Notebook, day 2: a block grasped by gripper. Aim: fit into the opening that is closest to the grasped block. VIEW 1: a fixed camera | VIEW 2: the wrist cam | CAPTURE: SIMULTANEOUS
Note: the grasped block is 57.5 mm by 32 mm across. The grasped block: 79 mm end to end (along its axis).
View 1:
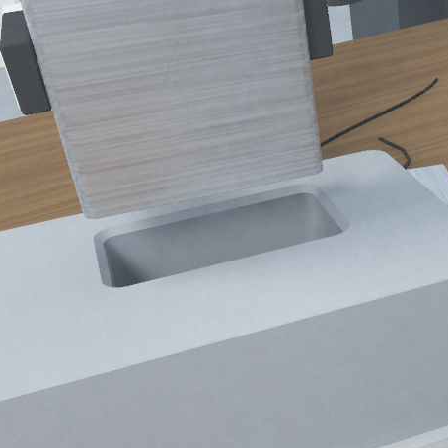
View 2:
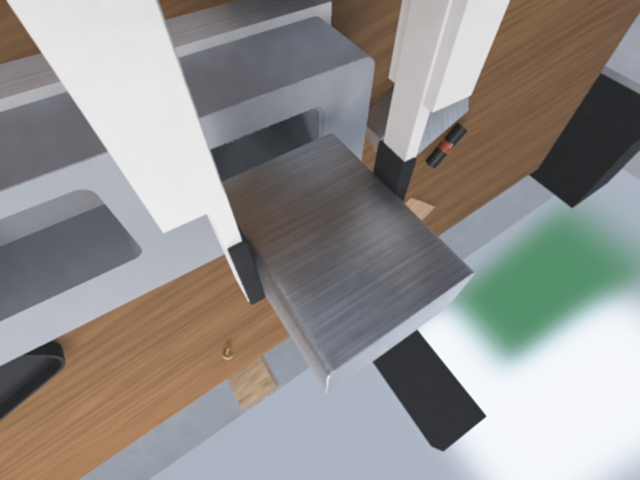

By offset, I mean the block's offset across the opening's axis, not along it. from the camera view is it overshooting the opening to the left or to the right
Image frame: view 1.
to the left

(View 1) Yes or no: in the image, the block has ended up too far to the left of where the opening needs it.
Yes

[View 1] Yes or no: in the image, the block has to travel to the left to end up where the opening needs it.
No
